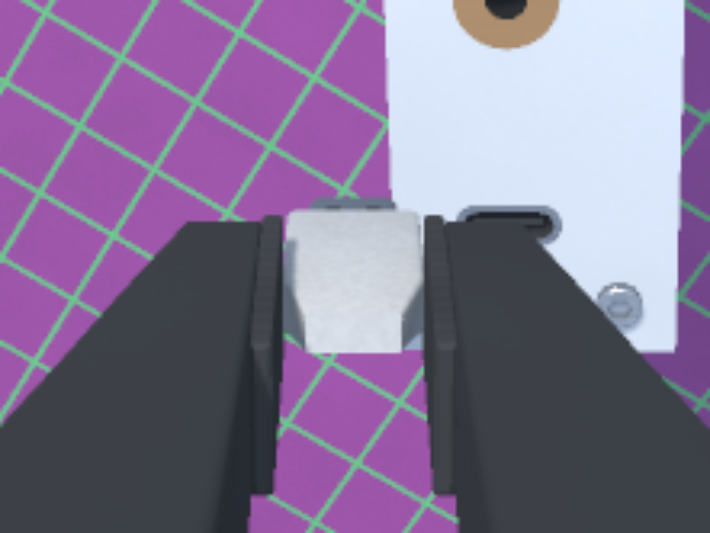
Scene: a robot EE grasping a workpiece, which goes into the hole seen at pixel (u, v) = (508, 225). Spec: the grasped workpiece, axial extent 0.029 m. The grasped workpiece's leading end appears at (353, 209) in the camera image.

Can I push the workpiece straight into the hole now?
No. Tilt the workpiece's rear end 4° left and 7° away from the camera, pivoting on its leading end. Turn it 2° counterclockwise, as seen from its rear end. Shift the workpiece 1.48 cm right and 0.11 cm away from the camera. Then guide it straight in.
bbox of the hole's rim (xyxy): [463, 212, 553, 238]
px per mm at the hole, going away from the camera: 9.3
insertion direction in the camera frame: [0.08, -0.43, 0.90]
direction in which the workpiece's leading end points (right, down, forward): [0.00, -0.32, 0.95]
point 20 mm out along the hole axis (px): (505, 332)
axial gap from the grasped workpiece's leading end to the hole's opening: 0.20 cm
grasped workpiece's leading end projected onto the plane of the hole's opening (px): (355, 199)
